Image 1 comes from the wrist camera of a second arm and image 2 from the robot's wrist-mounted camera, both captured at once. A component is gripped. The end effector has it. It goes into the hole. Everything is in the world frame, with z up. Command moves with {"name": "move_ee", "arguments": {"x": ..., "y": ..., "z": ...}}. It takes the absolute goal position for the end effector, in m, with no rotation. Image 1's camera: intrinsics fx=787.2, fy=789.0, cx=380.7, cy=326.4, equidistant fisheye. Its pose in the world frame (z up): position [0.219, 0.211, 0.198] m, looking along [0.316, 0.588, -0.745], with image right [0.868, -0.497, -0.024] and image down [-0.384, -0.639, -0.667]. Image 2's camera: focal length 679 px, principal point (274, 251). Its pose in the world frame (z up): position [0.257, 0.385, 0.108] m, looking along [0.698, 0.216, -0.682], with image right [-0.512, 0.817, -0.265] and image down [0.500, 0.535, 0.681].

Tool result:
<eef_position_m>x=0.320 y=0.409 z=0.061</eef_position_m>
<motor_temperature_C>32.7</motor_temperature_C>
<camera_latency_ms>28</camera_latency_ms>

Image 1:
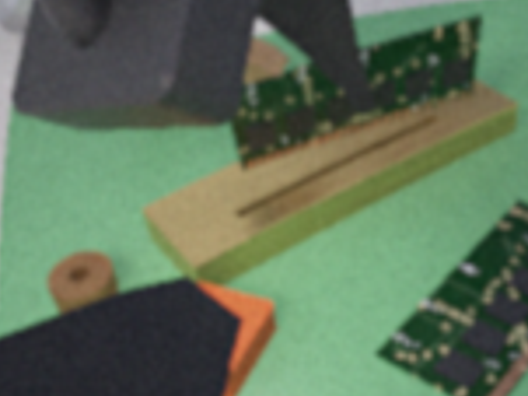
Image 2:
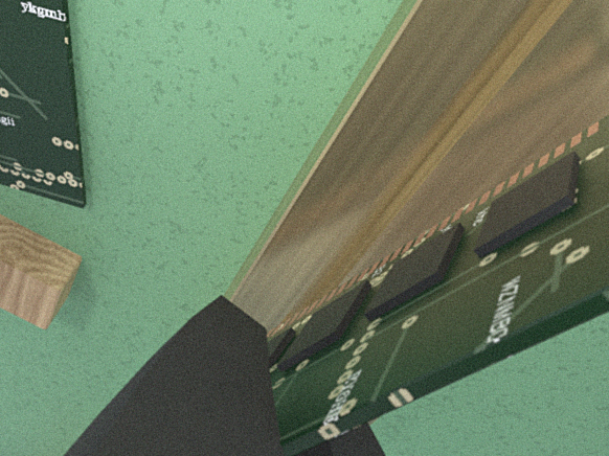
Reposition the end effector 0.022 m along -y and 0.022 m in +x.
{"name": "move_ee", "arguments": {"x": 0.342, "y": 0.387, "z": 0.061}}
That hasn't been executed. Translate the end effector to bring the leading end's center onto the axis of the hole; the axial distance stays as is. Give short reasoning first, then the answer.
Now at x=0.320 y=0.409 z=0.061
Move by x=-0.007 y=0.000 z=0.000
x: 0.320 - 0.007 = 0.313
y: 0.409 + 0.000 = 0.409
z: 0.061 + 0.000 = 0.061
So: {"name": "move_ee", "arguments": {"x": 0.313, "y": 0.409, "z": 0.061}}
